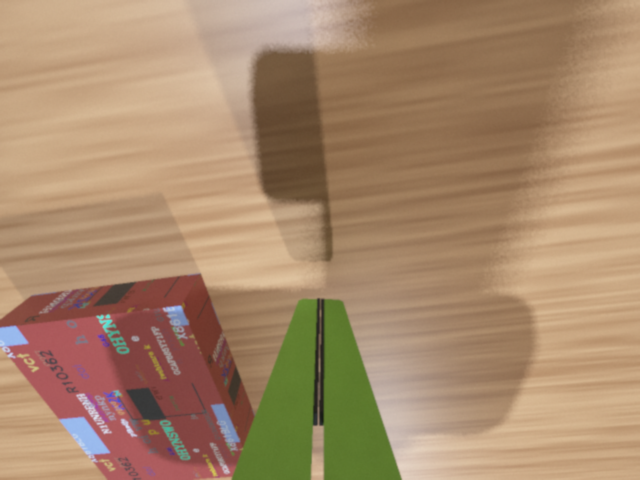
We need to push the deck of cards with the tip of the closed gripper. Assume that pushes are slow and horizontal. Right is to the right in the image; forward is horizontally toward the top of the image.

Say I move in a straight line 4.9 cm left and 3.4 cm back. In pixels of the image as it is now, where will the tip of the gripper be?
(187, 375)

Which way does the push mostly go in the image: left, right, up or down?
left

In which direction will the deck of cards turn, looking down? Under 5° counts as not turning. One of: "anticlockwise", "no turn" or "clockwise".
no turn

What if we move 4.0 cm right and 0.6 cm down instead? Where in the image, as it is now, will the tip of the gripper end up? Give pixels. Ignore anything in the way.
(442, 294)

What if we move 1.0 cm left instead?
(290, 303)

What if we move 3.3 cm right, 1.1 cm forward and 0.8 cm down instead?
(422, 262)

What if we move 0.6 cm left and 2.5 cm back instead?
(304, 359)

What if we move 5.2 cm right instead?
(483, 305)
